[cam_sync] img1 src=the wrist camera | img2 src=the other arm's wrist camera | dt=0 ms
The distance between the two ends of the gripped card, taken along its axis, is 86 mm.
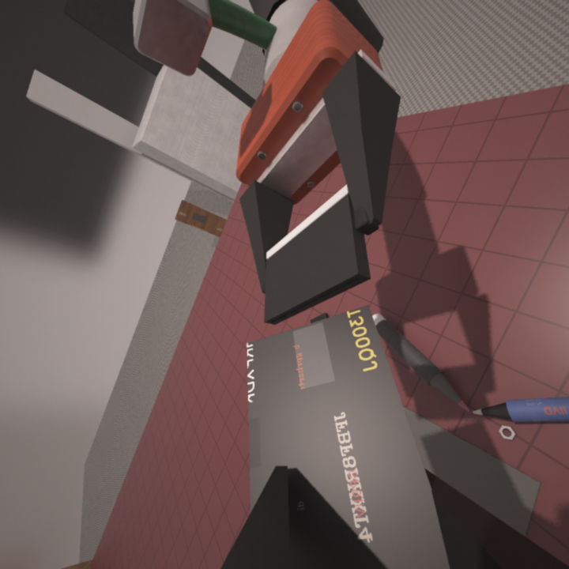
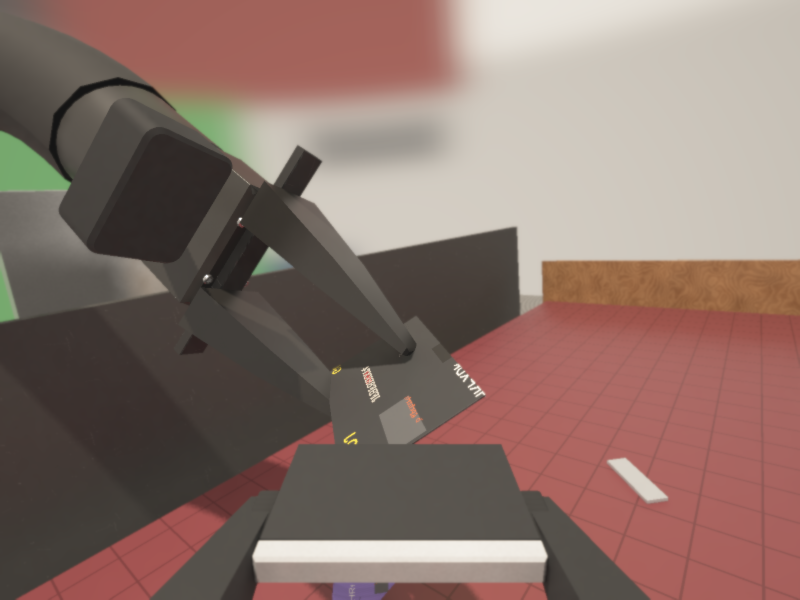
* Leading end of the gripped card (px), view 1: [304, 325]
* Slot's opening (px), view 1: [308, 304]
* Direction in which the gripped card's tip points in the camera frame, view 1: [-0.11, -0.78, 0.61]
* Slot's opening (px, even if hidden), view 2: [400, 453]
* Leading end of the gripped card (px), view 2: [414, 442]
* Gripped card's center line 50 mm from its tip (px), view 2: [384, 375]
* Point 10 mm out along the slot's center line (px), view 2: [400, 434]
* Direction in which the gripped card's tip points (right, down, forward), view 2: [0.22, 0.25, -0.94]
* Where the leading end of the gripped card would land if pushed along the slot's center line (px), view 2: [415, 457]
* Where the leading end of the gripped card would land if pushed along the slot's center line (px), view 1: [304, 308]

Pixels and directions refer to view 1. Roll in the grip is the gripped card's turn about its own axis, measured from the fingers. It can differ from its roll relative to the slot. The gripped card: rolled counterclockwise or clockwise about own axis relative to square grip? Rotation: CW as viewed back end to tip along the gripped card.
Counterclockwise

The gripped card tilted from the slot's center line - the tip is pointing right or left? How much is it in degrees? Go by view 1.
Left, 7°

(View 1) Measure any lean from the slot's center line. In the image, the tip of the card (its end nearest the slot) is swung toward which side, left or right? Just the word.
left

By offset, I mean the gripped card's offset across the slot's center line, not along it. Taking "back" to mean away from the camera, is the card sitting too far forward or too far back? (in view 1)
too far back

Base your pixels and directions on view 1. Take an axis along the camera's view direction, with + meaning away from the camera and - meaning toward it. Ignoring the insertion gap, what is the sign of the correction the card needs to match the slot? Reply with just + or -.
-

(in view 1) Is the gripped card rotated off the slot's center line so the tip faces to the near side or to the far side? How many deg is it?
Far side, 11°

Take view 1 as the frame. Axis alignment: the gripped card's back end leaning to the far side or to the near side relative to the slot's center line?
Near side

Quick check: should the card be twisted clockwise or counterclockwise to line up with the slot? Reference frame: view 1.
counterclockwise

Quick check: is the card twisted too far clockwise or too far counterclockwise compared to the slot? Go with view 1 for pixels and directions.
clockwise

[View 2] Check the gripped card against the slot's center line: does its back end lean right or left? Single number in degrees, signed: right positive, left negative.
-13

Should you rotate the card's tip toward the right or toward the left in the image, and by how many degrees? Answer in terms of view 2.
Toward the left, 13°

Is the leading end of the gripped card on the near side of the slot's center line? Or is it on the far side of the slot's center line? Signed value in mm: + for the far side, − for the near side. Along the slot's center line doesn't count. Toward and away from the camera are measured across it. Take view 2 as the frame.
1.5
